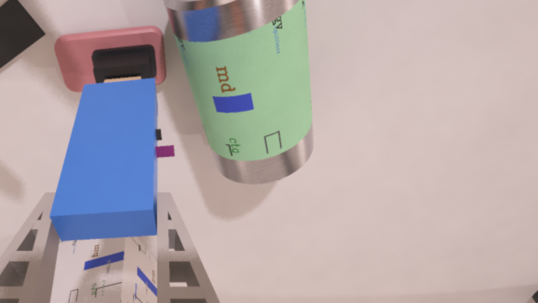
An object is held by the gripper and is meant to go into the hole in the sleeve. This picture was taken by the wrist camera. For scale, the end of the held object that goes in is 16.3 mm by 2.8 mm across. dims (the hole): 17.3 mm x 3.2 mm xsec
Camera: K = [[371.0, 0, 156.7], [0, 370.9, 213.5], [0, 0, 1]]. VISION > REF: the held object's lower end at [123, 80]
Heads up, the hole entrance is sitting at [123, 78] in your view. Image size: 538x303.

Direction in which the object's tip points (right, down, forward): [0.00, -0.74, 0.67]
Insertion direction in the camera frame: [0.00, -0.74, 0.67]
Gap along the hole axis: 0.002 m
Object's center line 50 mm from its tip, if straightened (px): [114, 152]
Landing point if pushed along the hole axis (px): [123, 78]
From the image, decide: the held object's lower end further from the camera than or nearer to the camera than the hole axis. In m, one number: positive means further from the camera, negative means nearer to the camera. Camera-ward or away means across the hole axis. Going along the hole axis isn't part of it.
0.000
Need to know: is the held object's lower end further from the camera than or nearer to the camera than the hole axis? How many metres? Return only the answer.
0.000 m
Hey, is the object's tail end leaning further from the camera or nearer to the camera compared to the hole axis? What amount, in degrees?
0.0 degrees
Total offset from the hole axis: 0.000 m
